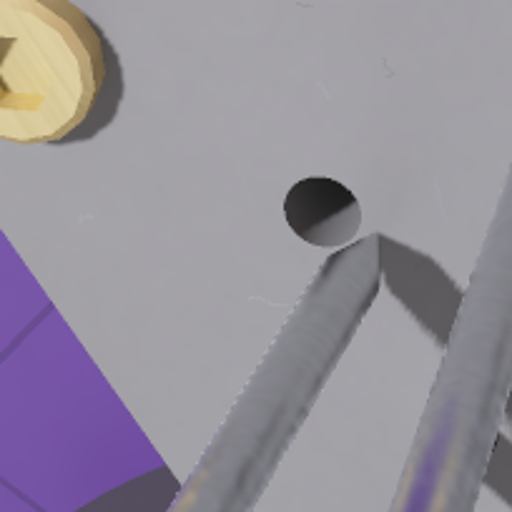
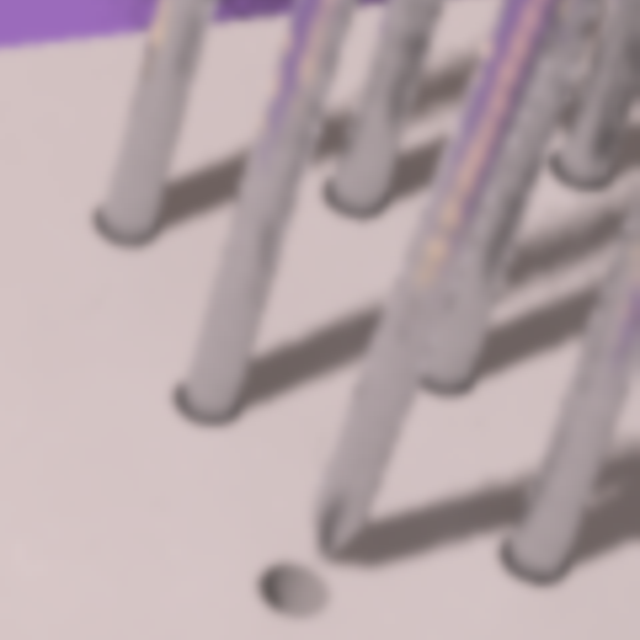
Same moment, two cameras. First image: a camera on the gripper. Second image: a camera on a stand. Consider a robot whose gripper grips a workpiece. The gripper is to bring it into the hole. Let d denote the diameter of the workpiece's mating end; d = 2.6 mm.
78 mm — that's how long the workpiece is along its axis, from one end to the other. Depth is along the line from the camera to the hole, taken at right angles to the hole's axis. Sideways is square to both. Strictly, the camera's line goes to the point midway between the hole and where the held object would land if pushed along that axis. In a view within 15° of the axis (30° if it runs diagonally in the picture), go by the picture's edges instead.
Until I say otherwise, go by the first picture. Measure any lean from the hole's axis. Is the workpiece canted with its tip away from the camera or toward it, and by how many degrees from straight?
Tip toward the camera, 3°
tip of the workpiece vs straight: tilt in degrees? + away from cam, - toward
-3°
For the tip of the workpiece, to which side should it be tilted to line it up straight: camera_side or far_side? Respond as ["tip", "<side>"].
["tip", "far_side"]
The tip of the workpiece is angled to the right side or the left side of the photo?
It is angled to the right side.
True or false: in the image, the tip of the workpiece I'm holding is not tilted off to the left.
True
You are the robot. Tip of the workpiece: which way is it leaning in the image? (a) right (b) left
a
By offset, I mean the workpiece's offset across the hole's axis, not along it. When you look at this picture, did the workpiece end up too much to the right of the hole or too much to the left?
right
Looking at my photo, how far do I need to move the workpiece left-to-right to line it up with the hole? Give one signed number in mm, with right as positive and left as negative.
-2 mm
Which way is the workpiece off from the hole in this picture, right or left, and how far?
Right, 2 mm
